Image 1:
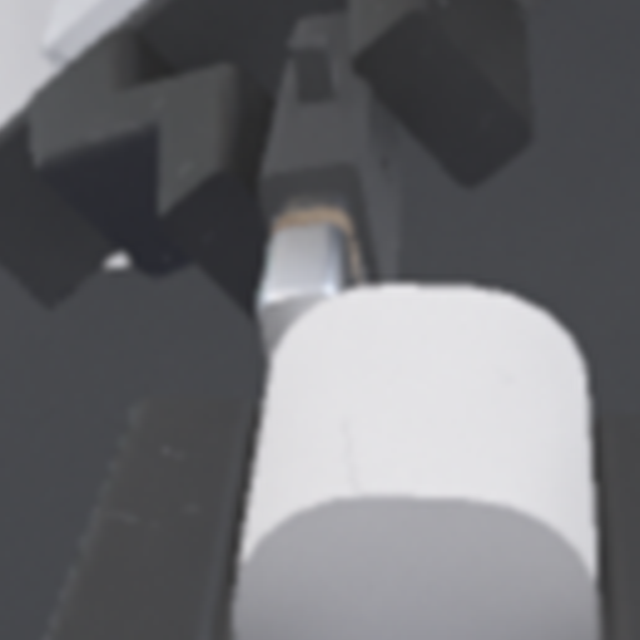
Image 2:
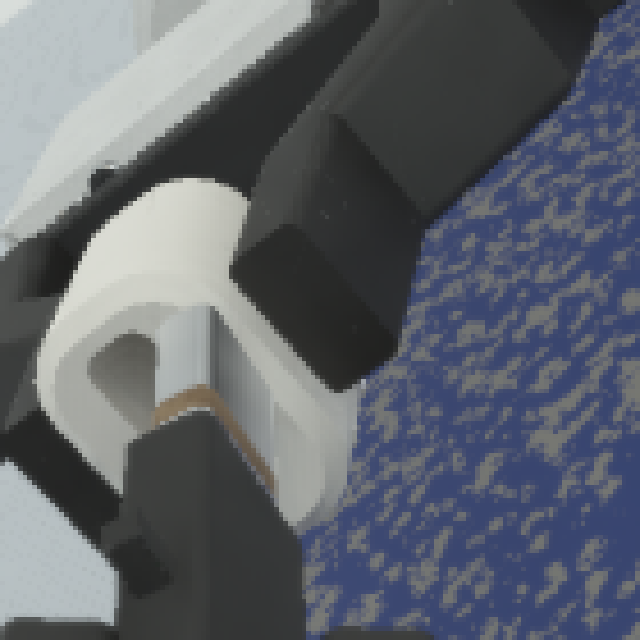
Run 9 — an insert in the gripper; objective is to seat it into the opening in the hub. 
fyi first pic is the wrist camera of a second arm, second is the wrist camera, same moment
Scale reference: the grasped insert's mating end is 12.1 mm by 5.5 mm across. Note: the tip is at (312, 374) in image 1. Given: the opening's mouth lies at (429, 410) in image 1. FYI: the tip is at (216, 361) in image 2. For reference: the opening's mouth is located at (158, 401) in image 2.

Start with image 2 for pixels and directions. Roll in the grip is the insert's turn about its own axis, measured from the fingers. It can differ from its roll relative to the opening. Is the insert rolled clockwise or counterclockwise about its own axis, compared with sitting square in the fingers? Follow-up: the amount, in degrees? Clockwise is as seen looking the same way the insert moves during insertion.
Counterclockwise, 31°

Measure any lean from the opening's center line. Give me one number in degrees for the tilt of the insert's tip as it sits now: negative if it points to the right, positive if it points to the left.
+9°

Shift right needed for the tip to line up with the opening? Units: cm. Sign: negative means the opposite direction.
-0.4

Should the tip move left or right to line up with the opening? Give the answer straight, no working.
Left

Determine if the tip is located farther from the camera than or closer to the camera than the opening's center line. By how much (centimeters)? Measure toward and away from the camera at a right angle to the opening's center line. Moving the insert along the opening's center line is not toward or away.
Closer, 0.7 cm

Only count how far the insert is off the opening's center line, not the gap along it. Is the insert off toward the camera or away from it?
toward

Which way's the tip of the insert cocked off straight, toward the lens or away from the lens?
Toward

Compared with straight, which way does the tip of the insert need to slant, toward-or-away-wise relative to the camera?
Away from the camera

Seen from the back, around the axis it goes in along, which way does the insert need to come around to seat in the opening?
Counterclockwise

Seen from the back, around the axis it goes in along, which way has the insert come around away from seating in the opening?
Clockwise
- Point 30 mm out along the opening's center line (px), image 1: (439, 196)
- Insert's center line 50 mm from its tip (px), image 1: (342, 151)
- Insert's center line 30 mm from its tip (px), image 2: (215, 577)
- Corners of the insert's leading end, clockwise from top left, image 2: (155, 324), (209, 297), (276, 398), (223, 423)
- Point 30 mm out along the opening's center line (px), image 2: (99, 576)
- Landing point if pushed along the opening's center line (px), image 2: (221, 347)
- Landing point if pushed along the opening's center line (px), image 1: (309, 398)

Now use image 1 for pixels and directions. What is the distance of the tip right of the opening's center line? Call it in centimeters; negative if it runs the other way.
-0.8

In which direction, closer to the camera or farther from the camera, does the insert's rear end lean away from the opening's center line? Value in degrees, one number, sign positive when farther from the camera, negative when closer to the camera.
10

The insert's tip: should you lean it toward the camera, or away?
away
